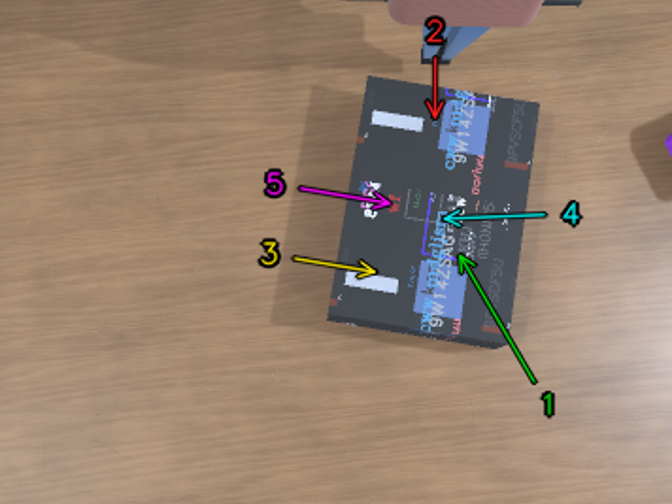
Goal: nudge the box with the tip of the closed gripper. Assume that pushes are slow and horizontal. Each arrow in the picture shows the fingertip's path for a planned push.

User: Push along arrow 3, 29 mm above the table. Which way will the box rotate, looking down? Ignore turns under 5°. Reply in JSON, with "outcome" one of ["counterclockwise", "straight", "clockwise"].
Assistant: {"outcome": "counterclockwise"}
